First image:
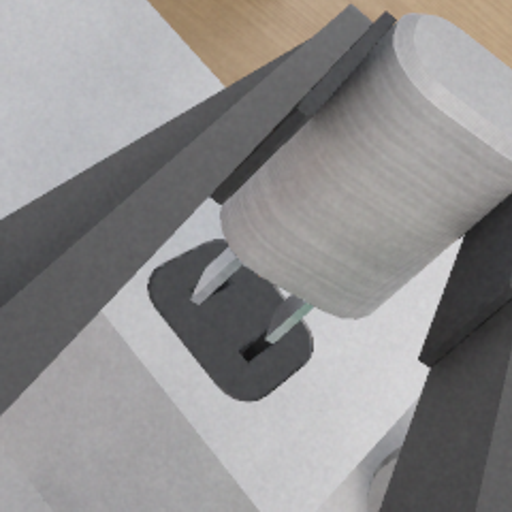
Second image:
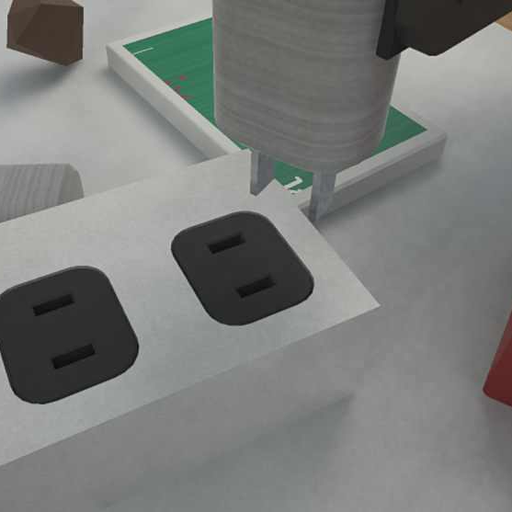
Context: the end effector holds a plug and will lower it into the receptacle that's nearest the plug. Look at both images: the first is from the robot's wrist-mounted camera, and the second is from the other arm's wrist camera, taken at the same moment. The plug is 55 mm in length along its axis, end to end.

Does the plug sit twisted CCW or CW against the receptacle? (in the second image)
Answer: It sits twisted 28.9° CCW.
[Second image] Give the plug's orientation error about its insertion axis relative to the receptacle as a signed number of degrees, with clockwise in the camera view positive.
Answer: -28.9°
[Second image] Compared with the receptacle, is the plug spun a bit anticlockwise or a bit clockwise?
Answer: anticlockwise
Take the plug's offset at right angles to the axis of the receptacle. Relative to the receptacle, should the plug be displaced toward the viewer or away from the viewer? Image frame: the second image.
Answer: Toward the viewer
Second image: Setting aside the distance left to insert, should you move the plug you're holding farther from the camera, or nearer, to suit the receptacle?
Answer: Nearer
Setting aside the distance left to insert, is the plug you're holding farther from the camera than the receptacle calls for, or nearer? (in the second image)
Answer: Farther
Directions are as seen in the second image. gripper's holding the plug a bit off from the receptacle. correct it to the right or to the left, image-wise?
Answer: to the left
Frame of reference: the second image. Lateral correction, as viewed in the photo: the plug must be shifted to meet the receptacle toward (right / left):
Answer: Left
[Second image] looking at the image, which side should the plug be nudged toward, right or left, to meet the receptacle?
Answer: left
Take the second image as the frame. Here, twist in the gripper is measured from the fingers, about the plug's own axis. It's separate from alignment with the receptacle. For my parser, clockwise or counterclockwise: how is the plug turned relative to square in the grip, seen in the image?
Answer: counterclockwise
